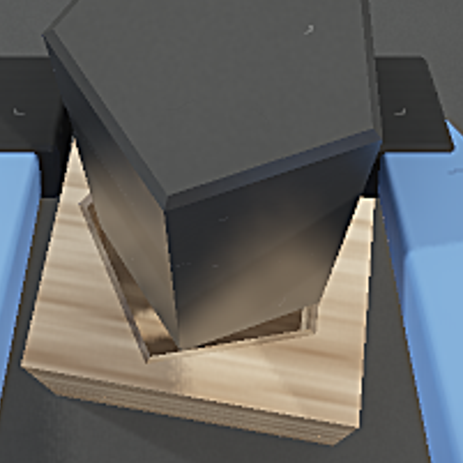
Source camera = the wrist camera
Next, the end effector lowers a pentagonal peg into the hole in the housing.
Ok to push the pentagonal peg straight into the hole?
Not yet. Tilt the pentagonal peg's top 2° down in the image, pivoting on its leading end. Twist it 9° clockwise, as seen from its top. Move the pentagonal peg 3 mm up in the image. Then push it straight in.
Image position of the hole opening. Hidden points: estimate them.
[212, 226]
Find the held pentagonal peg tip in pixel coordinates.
[219, 228]
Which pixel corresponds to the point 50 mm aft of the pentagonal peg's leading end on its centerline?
[222, 100]
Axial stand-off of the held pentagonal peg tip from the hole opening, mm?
Unclear from nearly end-on: roughly 0 to 16 mm. A side view would help.
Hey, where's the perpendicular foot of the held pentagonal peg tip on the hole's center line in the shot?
[212, 209]
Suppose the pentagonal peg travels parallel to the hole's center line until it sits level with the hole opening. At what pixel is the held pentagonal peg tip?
[219, 244]
